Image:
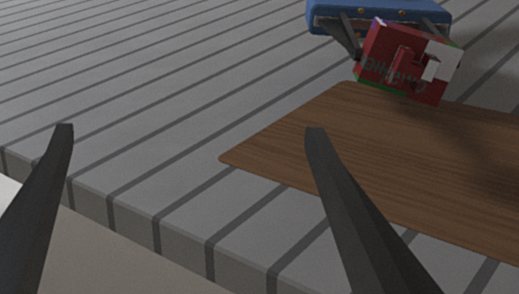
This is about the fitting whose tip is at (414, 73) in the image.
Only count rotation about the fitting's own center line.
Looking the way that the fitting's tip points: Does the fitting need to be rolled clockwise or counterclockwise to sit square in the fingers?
clockwise

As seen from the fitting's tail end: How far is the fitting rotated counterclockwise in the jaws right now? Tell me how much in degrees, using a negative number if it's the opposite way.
14
